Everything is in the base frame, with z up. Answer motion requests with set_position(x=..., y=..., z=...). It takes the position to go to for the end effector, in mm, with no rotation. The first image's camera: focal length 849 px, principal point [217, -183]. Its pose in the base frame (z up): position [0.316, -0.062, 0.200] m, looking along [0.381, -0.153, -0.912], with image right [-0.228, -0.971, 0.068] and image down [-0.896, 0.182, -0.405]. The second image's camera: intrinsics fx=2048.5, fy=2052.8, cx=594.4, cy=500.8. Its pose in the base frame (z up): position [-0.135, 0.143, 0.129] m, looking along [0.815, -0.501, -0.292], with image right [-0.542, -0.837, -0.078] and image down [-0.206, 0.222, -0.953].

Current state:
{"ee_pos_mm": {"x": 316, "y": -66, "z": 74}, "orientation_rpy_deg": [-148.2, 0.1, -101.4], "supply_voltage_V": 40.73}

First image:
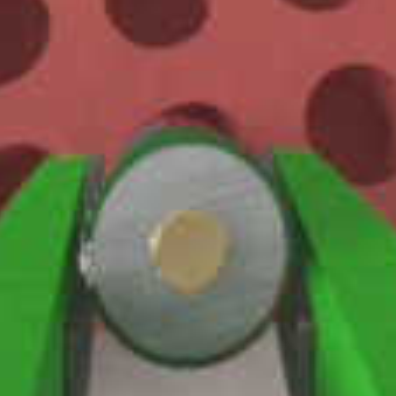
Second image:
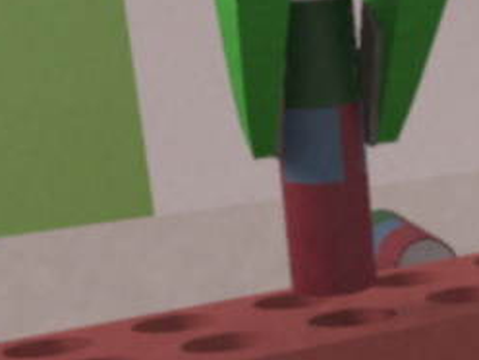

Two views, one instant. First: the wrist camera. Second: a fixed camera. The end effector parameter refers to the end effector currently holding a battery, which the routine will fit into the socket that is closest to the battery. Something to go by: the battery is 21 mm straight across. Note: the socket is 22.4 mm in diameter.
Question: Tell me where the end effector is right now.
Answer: {"x": 316, "y": -66, "z": 74}
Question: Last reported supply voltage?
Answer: 40.73 V
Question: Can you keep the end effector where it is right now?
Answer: set_position(x=316, y=-66, z=74)
